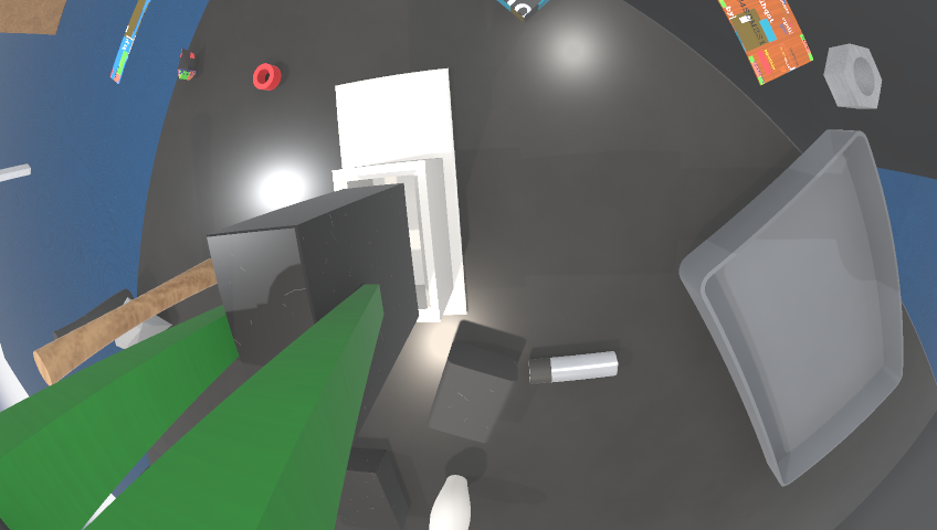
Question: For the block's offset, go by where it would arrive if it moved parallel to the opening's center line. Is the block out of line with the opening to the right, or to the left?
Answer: right
